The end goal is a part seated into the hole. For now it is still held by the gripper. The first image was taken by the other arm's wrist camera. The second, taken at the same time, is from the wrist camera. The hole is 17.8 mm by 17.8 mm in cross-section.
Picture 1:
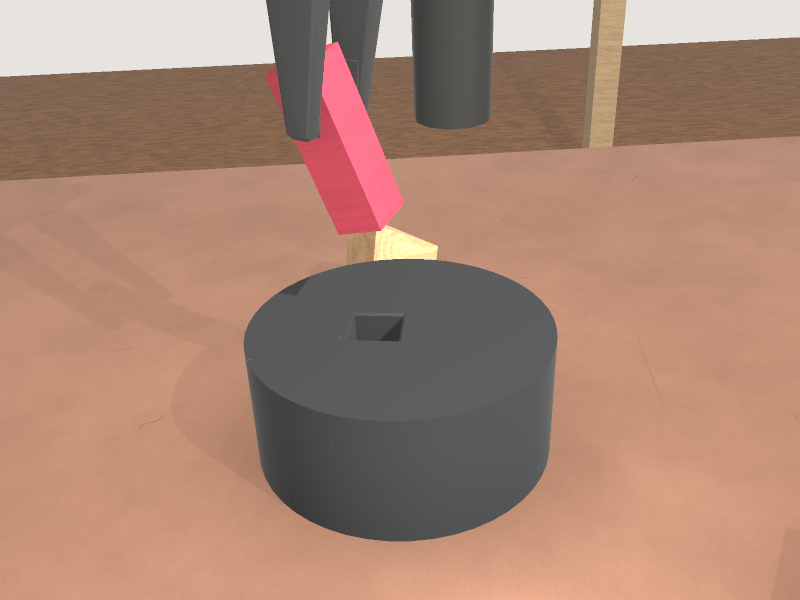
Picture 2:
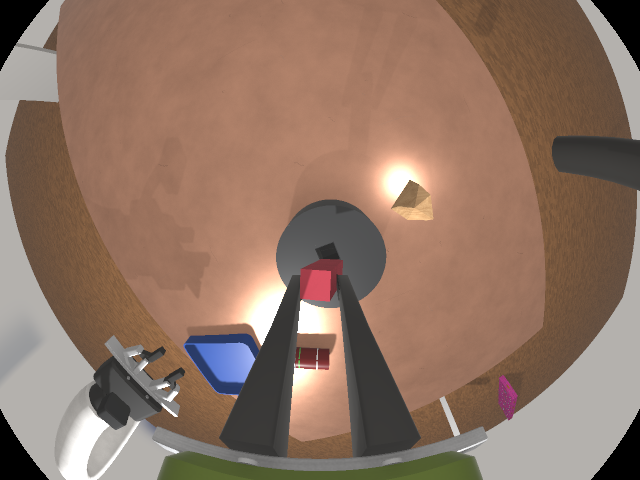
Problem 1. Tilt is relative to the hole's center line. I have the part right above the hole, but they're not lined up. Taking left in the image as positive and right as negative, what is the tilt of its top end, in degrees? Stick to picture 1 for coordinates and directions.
19°
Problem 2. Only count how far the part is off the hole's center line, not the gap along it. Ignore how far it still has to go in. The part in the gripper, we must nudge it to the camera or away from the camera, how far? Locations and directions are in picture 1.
To the camera, 3.1 mm.
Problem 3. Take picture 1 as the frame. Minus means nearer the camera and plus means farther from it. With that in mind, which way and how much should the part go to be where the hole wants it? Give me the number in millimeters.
-3.1 mm
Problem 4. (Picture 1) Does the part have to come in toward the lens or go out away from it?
in
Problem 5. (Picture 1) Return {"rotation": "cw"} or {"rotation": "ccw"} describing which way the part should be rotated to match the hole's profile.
{"rotation": "ccw"}
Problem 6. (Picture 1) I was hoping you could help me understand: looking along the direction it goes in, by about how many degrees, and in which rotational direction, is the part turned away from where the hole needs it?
22° clockwise
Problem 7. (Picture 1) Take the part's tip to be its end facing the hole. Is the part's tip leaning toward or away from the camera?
It's leaning away from the camera.
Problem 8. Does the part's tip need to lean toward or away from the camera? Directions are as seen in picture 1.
It needs to lean toward the camera.
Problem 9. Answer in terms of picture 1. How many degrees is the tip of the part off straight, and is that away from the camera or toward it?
2°, away from the camera
